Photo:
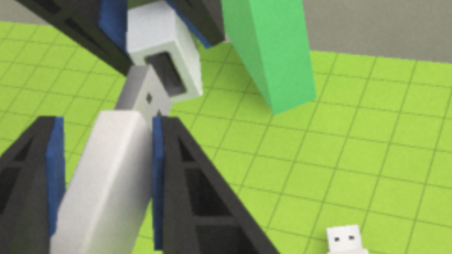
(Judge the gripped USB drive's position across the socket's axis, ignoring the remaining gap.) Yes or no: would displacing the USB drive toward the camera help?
No
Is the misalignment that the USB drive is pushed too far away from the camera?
No
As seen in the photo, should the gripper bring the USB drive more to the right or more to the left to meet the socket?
It should bring it more to the right.
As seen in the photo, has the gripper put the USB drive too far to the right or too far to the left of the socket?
It has put it too far to the left.
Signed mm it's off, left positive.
2.8 mm
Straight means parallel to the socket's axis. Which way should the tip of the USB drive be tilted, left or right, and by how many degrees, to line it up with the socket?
Left, 18 degrees
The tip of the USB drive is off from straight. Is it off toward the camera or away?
toward
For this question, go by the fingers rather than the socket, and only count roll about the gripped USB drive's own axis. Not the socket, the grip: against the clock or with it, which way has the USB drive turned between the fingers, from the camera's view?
against
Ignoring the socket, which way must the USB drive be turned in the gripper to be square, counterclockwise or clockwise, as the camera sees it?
It must be turned clockwise in the gripper.
